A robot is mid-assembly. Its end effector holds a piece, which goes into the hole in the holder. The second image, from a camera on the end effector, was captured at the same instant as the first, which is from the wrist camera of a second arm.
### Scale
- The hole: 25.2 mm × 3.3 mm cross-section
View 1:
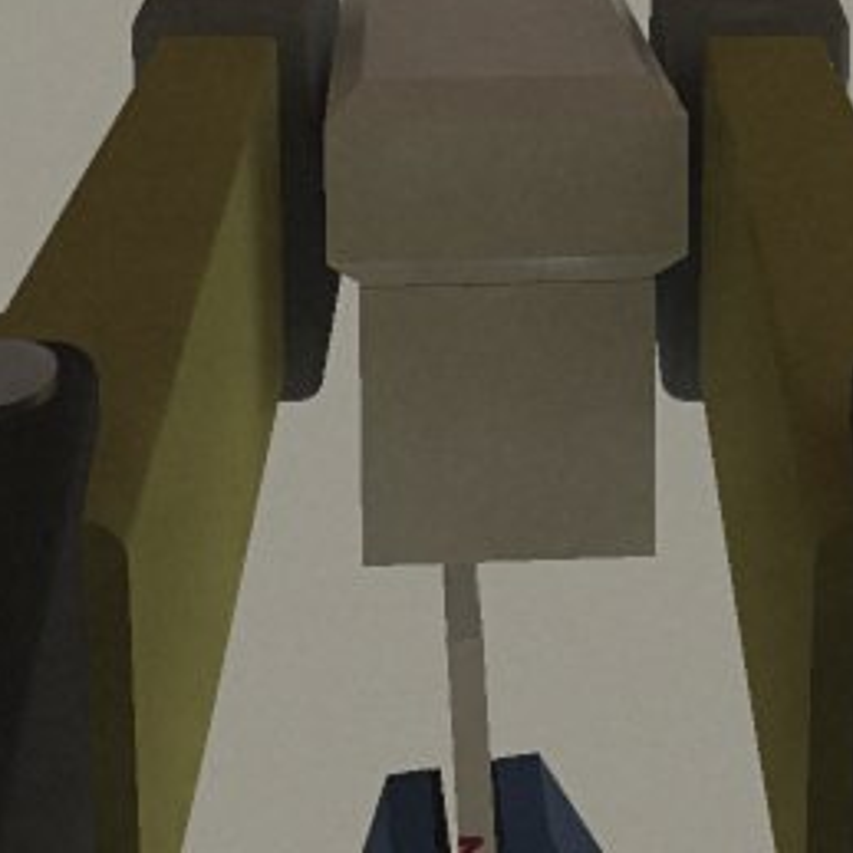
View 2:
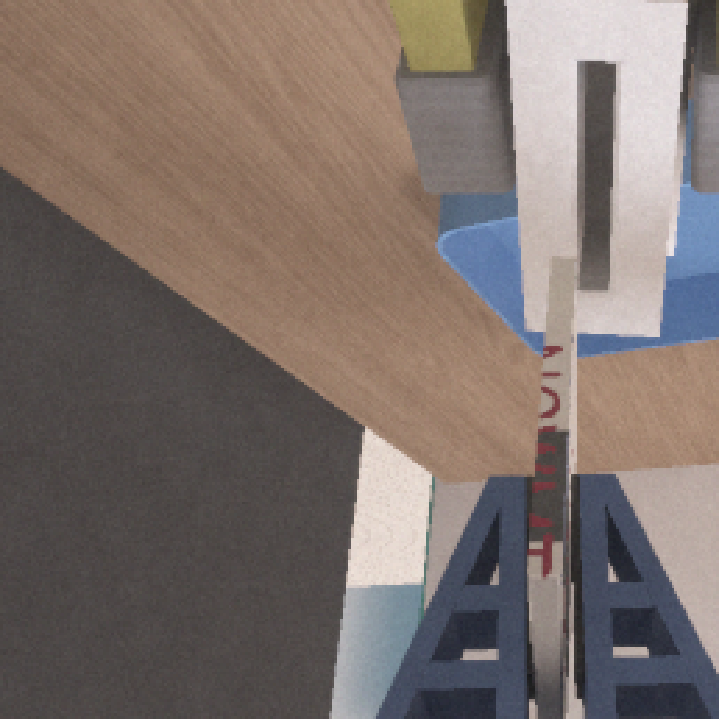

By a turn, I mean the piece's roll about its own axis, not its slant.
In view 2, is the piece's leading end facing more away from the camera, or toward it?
away
